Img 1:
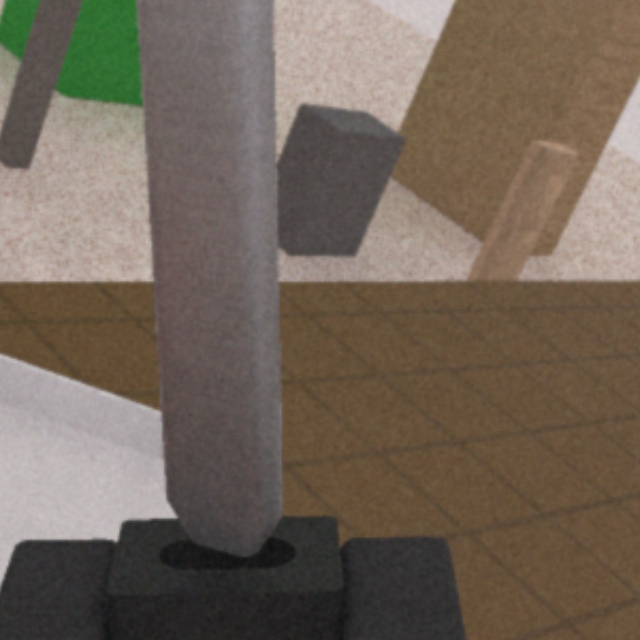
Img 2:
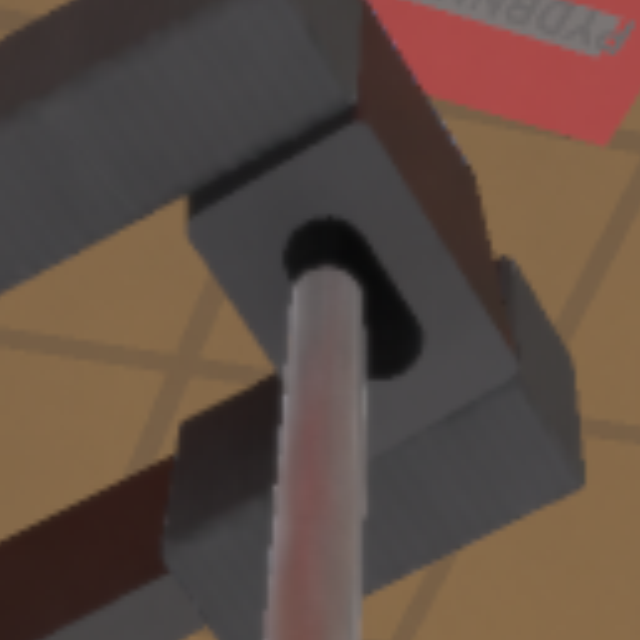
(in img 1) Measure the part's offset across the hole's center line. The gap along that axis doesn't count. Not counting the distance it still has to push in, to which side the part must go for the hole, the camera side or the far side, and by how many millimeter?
To the far side, 2 mm.
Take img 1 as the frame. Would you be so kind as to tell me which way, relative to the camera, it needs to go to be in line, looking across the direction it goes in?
Away from the camera
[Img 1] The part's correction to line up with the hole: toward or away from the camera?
Away
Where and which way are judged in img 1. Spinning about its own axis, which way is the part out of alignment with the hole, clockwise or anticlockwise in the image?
It's out clockwise.
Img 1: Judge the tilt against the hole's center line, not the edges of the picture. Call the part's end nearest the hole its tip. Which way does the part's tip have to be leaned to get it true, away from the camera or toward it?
Toward
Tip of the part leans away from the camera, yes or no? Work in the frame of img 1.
Yes
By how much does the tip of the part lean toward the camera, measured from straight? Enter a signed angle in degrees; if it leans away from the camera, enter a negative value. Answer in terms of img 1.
-4°
